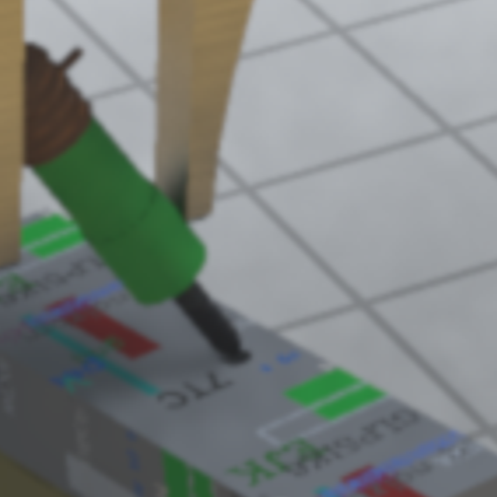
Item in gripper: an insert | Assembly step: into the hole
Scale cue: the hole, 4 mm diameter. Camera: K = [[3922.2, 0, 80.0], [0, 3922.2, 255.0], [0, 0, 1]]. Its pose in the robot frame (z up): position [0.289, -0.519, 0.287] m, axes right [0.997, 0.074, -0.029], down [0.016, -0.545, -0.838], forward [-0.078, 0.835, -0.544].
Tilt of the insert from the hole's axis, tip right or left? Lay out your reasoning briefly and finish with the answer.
Tip at (235, 351)
30 mm back along its center line: (92, 178)
If it were straight, that would be at (213, 121)
The difference has a component of 125.8 px left
At about 8.78 px/mm, that's 125.8 / 8.78 = 14.3 mm
Its tail end leans asin(14.3 / 30) = 28° that way, so its tip points right
Final answer: right

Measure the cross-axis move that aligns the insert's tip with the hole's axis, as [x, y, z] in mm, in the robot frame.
[0.0, 0.0, 0.0]

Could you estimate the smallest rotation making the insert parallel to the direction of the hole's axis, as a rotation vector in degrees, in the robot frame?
[-10, 28, -3]

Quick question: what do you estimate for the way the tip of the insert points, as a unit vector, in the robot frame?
[0.53, 0.09, -0.84]

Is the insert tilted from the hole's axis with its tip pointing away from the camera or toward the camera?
away

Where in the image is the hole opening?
(235, 357)

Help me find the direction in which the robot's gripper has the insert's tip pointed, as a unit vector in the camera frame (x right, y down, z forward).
[0.56, 0.66, 0.49]

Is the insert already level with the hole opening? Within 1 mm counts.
yes

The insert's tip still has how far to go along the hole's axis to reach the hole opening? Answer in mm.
0.8 mm

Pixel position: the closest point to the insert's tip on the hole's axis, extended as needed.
(235, 351)

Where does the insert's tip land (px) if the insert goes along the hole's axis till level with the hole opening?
(235, 357)
